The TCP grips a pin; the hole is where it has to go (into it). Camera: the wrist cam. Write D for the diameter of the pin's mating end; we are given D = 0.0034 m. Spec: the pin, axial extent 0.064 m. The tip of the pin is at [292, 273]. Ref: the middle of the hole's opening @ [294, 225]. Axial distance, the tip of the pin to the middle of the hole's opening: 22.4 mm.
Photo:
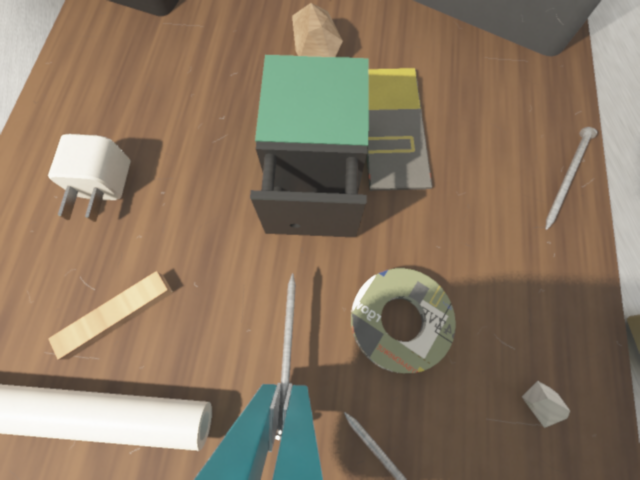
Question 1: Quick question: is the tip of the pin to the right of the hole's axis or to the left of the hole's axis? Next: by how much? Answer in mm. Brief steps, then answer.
Leading end at [292, 273], hole at [294, 225]
Gap along the axis ≈ 22.4 mm
Pushed straight in, it lands at [296, 225]
Its miss has a component of 1.1 px to the right
Scale that way ≈ 2.2 px/mm
Offset = 1.1 / 2.2 = 0.5 mm
Answer: 0.5 mm right
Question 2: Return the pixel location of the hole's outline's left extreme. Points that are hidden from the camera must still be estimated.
[289, 225]
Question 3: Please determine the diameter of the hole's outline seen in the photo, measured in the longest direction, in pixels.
11
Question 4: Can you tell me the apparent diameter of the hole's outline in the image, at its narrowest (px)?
4
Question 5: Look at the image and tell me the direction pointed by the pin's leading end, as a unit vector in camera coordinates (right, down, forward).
[0.05, -0.95, 0.31]
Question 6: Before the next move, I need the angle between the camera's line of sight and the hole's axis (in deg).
70
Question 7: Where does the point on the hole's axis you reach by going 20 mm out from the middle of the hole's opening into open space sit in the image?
[291, 268]
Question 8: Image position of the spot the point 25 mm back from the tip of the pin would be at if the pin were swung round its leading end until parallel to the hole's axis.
[288, 332]
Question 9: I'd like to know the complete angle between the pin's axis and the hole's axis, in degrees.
0
